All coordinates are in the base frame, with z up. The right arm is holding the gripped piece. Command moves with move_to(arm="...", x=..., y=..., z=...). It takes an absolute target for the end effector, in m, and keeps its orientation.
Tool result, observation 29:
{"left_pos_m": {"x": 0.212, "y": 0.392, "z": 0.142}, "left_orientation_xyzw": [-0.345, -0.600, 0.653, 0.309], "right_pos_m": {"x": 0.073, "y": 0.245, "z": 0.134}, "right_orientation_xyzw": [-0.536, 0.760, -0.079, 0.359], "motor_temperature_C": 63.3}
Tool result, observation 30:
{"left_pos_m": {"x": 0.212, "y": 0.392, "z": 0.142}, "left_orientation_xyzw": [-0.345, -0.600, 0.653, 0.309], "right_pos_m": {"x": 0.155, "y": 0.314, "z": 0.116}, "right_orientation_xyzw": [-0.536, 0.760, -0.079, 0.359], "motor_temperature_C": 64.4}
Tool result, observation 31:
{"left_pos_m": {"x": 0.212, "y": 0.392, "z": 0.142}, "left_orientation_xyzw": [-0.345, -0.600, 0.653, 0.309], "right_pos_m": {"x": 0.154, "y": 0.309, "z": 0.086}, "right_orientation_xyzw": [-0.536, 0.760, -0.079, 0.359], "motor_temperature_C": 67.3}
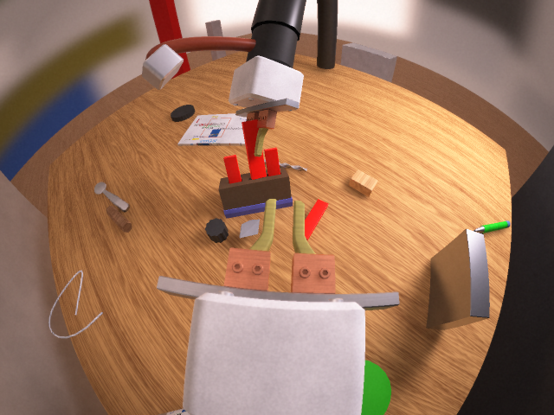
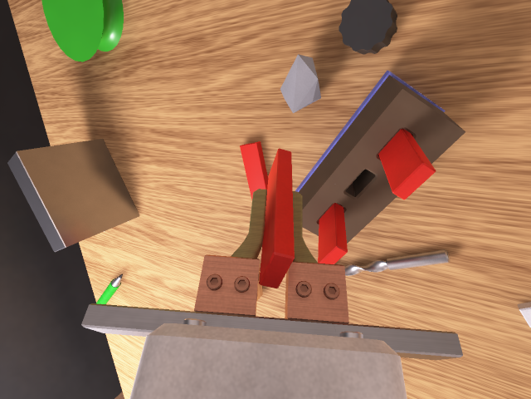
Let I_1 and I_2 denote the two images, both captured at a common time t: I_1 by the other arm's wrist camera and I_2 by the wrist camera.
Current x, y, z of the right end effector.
{"x": 0.154, "y": 0.309, "z": 0.086}

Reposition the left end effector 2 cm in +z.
move_to(arm="left", x=0.212, y=0.392, z=0.162)

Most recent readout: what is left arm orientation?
[-0.345, -0.600, 0.653, 0.309]

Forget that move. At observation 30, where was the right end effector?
{"x": 0.155, "y": 0.314, "z": 0.116}
